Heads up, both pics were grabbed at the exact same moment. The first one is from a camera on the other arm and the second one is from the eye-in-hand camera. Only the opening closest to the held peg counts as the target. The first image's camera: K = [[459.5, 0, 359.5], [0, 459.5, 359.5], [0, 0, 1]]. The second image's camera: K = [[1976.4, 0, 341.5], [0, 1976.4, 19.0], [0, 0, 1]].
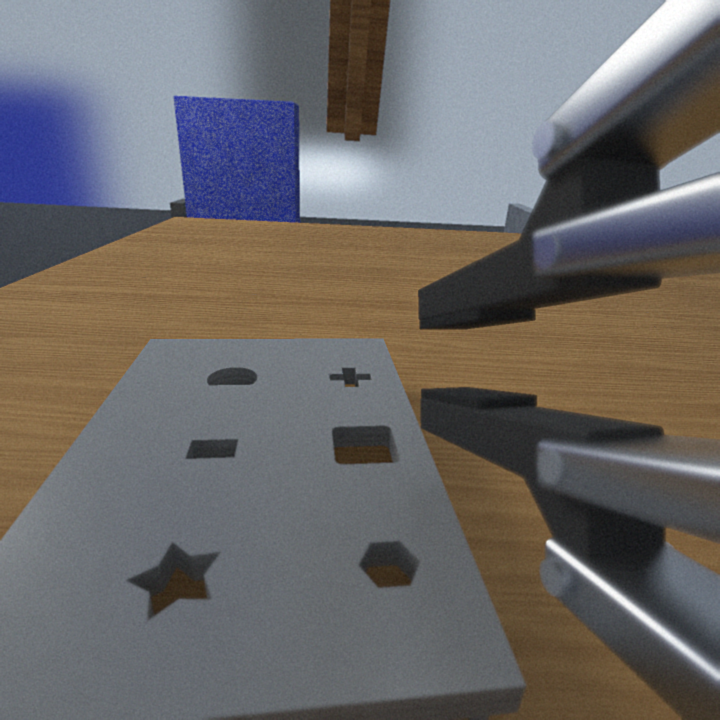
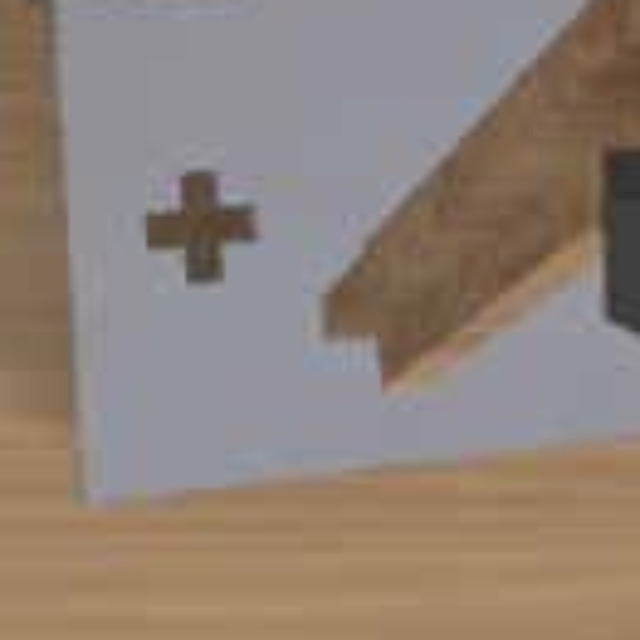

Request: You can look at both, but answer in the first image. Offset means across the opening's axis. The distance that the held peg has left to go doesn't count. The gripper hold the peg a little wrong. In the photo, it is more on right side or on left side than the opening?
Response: Left side
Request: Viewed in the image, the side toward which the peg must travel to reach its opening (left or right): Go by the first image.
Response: Right
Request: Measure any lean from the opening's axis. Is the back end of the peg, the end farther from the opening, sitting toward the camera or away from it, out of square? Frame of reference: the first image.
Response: Toward the camera
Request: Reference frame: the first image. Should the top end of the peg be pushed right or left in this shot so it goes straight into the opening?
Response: Left.
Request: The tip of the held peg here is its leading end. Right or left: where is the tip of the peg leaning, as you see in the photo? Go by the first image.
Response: left
